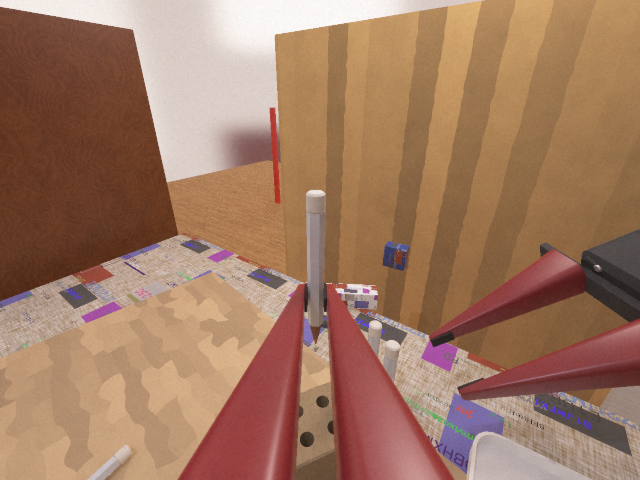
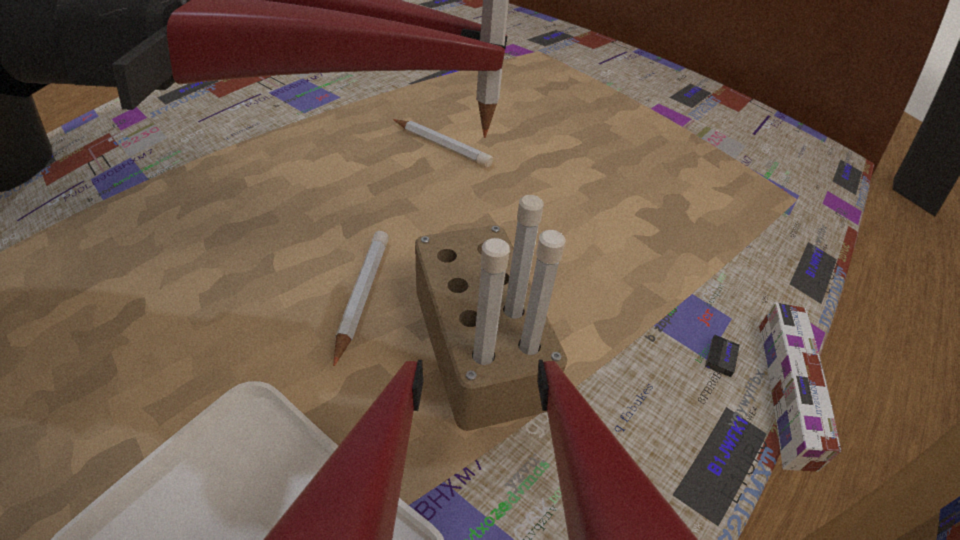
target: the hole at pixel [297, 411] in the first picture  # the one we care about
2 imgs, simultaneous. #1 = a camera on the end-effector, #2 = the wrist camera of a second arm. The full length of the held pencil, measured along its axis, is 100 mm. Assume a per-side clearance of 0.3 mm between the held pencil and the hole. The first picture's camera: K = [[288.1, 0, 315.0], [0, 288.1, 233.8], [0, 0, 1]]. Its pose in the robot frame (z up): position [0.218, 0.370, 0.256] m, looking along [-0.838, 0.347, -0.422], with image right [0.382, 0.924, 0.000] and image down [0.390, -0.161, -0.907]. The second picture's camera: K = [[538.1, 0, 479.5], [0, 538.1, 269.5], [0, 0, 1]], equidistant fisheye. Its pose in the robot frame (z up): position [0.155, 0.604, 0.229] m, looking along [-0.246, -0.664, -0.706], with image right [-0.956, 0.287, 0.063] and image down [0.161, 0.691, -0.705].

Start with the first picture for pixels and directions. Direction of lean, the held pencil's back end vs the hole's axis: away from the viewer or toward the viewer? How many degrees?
0 degrees
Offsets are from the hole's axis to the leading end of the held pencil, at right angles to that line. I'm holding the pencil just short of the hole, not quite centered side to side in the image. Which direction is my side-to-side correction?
Leftward.
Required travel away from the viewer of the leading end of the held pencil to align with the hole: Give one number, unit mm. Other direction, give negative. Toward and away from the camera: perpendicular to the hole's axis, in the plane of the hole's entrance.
5.7
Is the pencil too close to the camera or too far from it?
Too close
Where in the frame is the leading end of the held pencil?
[315, 343]
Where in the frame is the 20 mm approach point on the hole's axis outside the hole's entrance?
[296, 394]
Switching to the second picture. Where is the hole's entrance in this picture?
[486, 249]
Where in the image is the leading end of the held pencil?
[484, 137]
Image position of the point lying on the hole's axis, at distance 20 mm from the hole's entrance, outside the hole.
[489, 219]
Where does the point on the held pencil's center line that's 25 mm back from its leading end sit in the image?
[489, 82]
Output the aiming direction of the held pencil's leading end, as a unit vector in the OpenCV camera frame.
[-0.06, 0.70, 0.71]
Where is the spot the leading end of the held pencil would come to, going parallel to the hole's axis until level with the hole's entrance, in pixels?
[474, 267]
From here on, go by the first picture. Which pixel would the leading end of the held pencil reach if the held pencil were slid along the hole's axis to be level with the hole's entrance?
[315, 418]
